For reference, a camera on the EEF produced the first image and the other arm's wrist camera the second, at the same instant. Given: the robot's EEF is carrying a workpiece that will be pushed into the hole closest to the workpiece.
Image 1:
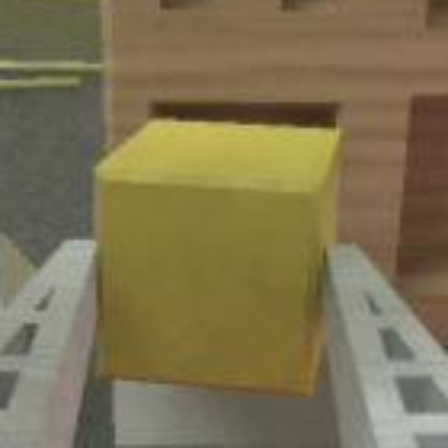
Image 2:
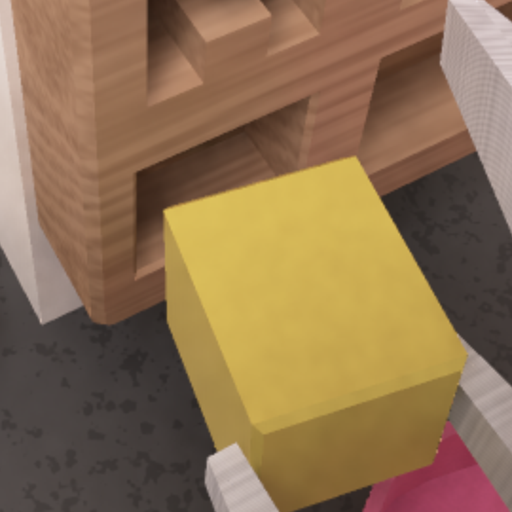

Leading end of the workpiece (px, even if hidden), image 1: [245, 215]
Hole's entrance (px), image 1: [244, 194]
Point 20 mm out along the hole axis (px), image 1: [246, 238]
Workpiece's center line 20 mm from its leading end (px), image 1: [224, 250]
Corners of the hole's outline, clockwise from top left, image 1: [154, 106], [337, 109], [327, 277], [156, 275]
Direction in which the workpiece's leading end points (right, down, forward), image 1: [0.17, -0.34, 0.92]
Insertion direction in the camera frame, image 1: [0.00, -0.43, 0.90]
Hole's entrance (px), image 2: [223, 189]
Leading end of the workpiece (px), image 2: [254, 236]
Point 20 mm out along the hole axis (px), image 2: [290, 289]
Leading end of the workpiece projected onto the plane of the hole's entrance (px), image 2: [223, 189]
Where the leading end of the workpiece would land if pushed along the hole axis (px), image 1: [244, 195]

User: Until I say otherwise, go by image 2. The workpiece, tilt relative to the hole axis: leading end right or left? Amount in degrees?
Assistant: 8° right

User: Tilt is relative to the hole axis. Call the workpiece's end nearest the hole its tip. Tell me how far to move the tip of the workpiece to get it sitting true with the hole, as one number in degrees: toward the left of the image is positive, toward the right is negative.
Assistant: 8°

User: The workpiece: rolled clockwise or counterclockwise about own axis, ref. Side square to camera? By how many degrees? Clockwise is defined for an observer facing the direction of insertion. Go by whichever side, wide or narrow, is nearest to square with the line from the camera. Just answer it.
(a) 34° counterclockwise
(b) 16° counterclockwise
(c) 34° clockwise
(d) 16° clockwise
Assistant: d

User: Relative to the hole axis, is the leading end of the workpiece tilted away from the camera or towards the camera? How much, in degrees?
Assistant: 8° away

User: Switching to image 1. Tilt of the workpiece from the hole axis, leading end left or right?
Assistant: Right
